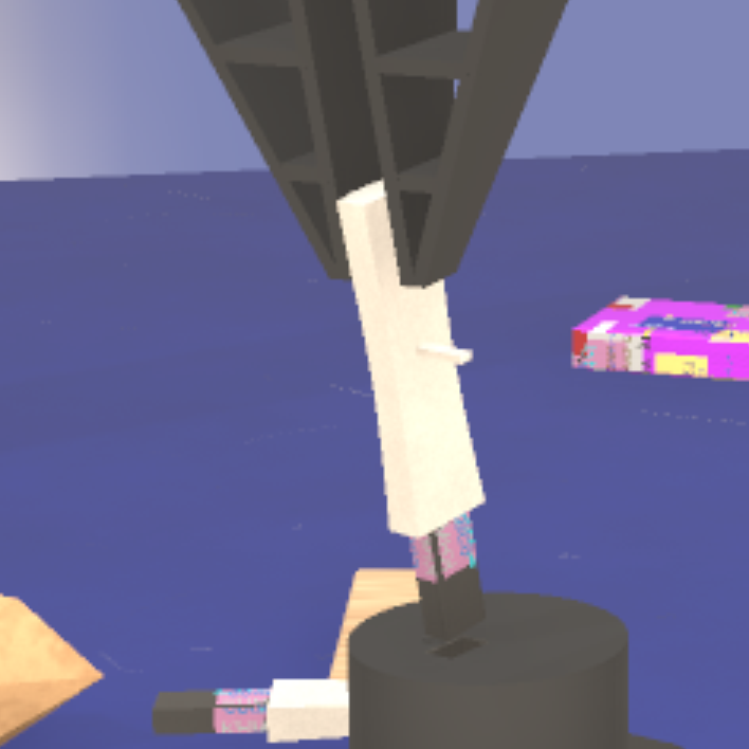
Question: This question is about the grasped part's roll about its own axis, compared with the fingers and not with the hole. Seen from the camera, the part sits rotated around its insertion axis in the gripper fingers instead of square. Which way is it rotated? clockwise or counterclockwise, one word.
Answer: clockwise
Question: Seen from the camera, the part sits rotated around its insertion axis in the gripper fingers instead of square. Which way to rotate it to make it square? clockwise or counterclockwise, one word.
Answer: counterclockwise
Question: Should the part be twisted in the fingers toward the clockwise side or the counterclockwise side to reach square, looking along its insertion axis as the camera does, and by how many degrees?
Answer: the counterclockwise side, 14.8 degrees
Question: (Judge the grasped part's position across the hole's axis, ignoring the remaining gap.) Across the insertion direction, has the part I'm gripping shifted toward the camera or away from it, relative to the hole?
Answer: It has shifted away from the camera.
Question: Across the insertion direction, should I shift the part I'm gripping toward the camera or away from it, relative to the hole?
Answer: I should shift it toward the camera.
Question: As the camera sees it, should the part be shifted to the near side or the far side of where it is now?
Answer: the near side
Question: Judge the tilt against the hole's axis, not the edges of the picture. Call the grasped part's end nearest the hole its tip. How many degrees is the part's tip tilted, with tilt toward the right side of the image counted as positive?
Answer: 7.8°
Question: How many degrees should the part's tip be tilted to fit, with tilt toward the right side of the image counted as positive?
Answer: -7.8°
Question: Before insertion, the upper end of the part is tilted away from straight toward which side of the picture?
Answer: Left
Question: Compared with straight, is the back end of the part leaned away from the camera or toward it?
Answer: Toward the camera
